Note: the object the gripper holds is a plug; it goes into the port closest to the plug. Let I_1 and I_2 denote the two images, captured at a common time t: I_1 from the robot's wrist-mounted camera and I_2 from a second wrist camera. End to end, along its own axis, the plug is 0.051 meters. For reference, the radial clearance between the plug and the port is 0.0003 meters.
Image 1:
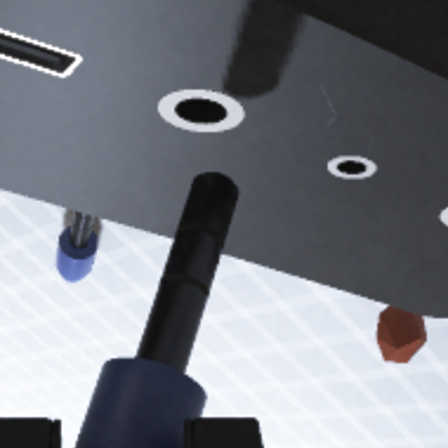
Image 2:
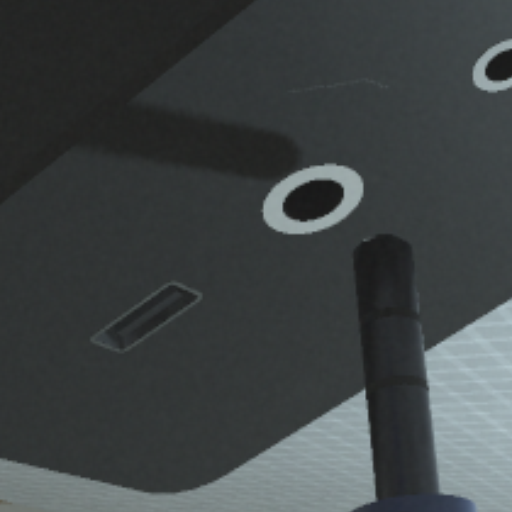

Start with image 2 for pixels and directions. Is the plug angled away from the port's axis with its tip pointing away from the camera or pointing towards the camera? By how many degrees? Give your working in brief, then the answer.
If it were straight, the plug would be seen about 58° from end-on
It's seen about 60° from end-on
Its rear end leans 60 - 58 = 2° away from the camera, so its tip points towards the camera
Final answer: towards, 2 degrees

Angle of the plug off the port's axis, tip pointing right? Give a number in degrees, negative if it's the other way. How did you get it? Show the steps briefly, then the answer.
Tip at (381, 244)
20 mm back along its center line: (400, 420)
If it were straight, that would be at (445, 405)
The difference has a component of 47.7 px left
At about 10.03 px/mm, that's 47.7 / 10.03 = 4.8 mm
Its rear end leans asin(4.8 / 20) = 14° that way, so its tip points right
Final answer: 14
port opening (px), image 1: (201, 111)
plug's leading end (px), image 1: (217, 182)
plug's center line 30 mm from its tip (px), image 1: (154, 384)
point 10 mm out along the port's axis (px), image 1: (194, 179)
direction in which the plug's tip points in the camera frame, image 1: [0.29, -0.86, 0.41]
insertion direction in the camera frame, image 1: [0.11, -0.96, 0.27]
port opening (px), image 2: (313, 200)
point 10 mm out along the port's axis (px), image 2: (341, 275)
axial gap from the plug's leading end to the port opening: 8.1 mm
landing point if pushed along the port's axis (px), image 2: (357, 184)
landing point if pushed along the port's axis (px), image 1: (222, 128)

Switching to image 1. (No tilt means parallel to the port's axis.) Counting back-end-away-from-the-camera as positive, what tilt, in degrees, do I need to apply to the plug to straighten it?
9 degrees
